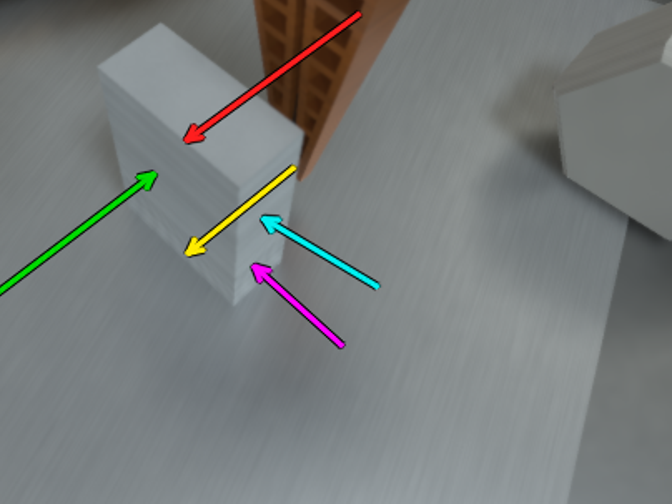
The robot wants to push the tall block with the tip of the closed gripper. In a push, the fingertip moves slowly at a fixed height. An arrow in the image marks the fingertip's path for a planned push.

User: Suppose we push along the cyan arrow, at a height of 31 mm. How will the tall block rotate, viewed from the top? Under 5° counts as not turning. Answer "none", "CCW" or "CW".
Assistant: none

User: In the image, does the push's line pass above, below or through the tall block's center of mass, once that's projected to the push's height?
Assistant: Through it

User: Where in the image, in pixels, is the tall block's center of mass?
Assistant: (200, 175)

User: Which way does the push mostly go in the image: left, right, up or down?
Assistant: left
